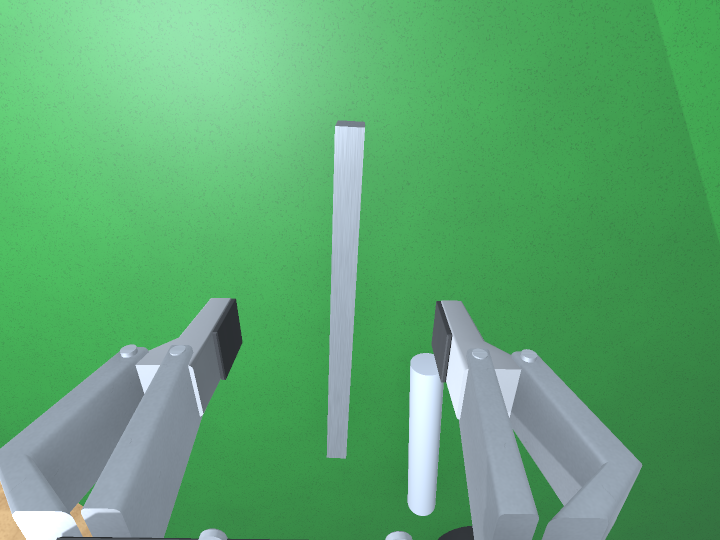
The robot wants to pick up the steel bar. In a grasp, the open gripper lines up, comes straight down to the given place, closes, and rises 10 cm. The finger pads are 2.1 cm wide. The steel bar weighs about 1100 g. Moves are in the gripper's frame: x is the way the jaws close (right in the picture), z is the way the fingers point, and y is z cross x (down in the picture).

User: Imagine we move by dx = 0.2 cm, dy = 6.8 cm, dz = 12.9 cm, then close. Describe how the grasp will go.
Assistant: It's held firmly, and lifts cleanly.

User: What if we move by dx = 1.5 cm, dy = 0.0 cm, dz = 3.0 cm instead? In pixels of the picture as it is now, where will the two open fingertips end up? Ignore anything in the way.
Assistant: [290, 285] and [456, 287]

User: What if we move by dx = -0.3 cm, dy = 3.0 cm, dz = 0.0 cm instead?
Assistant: [242, 378] and [420, 381]

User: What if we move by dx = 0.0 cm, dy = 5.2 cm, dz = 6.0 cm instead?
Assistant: [278, 337] and [409, 338]

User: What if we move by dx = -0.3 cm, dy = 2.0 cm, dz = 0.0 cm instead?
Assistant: [239, 359] and [422, 361]
